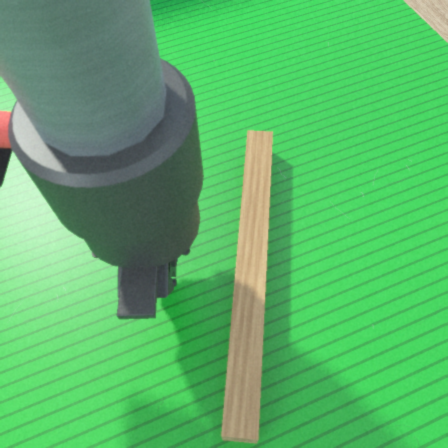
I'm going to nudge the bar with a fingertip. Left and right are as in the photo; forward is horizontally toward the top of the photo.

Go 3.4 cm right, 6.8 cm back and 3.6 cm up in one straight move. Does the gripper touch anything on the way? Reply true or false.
false
